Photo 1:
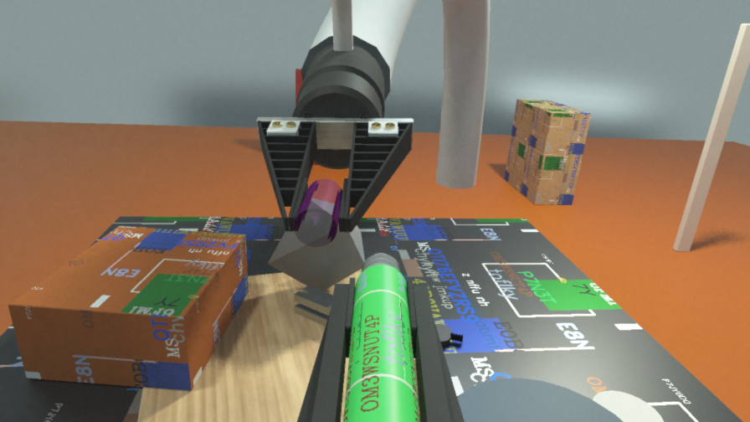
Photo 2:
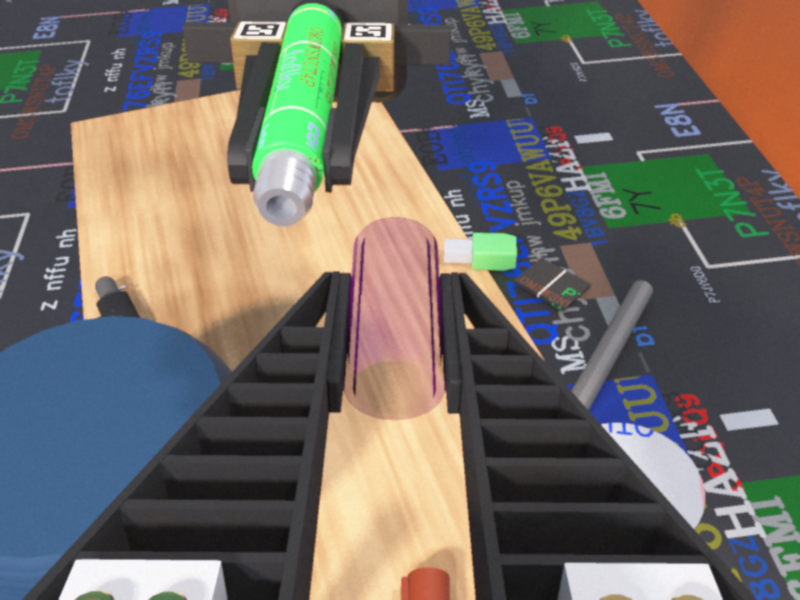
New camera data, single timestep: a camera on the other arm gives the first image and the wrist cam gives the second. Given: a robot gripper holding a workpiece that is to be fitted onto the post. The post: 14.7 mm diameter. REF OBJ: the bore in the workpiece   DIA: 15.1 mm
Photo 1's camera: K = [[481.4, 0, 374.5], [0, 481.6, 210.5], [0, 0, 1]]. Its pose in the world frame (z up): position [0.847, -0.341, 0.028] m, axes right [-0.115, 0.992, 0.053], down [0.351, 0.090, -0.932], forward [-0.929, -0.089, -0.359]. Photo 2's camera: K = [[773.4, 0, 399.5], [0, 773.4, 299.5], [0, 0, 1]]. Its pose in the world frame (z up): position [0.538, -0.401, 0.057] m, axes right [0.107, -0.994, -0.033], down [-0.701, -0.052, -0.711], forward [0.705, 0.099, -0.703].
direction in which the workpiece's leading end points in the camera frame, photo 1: [-0.01, 0.38, -0.93]
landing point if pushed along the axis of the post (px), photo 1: (308, 252)
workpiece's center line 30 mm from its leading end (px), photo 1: (323, 202)
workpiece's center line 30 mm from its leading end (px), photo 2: (394, 352)
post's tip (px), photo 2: (281, 207)
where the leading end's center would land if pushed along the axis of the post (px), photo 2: (396, 189)
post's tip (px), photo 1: (380, 266)
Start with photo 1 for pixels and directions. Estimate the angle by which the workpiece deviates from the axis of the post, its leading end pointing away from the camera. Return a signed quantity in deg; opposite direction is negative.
0.0
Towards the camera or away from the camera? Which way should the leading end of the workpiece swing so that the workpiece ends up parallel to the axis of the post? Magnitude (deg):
0.0 deg
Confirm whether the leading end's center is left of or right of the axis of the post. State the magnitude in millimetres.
left, 28.3 mm
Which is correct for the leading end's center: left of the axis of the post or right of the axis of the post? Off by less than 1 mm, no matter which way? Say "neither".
left
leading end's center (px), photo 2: (395, 250)
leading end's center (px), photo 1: (315, 228)
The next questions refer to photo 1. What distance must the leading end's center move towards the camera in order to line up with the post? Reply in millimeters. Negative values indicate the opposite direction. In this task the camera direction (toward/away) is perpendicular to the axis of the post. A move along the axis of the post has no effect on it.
-1.6
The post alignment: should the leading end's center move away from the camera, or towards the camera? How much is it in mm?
away, 1.6 mm
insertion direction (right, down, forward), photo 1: [-0.01, 0.38, -0.93]
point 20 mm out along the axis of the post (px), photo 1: (380, 243)
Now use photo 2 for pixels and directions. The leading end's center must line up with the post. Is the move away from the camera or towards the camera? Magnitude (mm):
away, 9.1 mm
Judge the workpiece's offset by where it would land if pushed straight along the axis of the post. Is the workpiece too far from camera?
No
